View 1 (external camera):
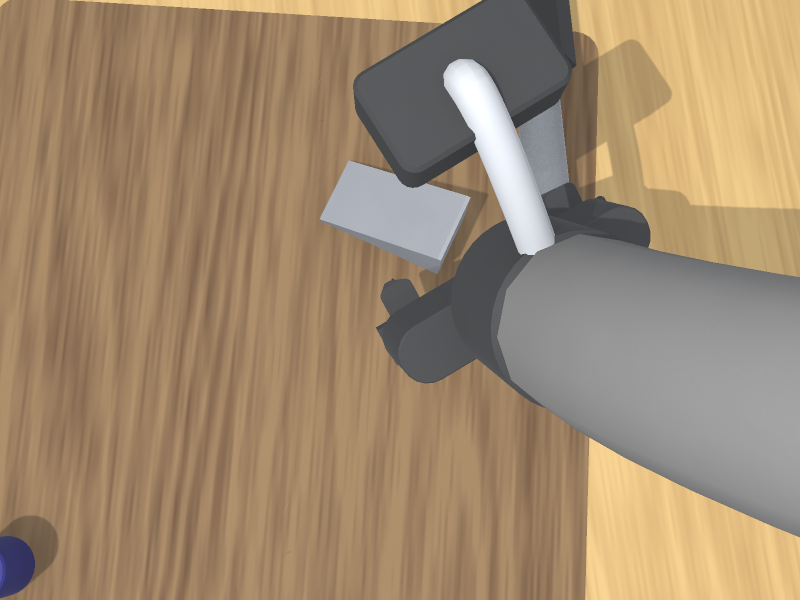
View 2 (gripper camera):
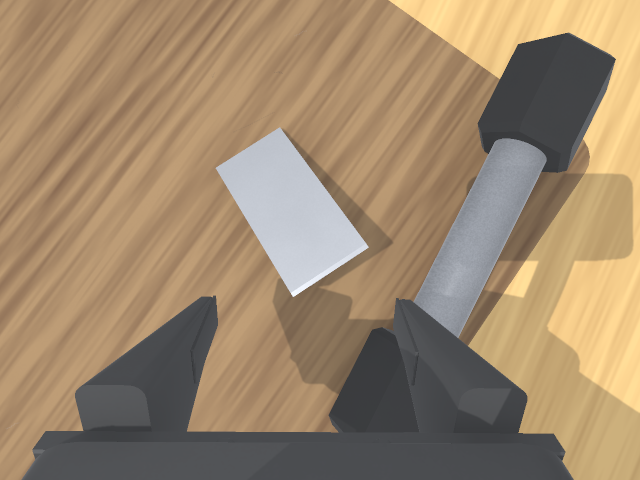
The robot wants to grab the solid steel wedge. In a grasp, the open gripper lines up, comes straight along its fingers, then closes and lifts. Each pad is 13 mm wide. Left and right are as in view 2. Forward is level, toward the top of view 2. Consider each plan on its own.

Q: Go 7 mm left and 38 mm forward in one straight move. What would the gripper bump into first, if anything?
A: Nothing

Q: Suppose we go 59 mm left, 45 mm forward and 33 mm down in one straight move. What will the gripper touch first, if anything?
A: The solid steel wedge

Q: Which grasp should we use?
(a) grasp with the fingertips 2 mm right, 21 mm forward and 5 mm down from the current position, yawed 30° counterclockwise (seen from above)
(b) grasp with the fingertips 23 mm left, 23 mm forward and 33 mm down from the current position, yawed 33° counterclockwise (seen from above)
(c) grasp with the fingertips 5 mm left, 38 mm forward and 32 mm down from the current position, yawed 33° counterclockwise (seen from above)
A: (c)

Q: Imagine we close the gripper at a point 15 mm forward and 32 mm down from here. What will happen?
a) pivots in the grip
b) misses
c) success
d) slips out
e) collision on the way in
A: d

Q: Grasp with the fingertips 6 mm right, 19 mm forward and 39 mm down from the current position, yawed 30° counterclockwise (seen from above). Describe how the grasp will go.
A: It's held firmly, and lifts cleanly.

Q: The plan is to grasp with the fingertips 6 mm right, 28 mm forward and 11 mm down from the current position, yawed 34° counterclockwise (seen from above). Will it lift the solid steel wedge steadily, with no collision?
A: No

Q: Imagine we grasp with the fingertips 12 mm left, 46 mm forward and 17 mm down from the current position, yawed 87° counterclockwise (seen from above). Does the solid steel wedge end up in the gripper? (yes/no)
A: no

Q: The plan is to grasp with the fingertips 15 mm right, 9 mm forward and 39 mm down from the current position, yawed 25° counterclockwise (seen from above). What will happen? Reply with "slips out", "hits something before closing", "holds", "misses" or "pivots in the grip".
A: hits something before closing
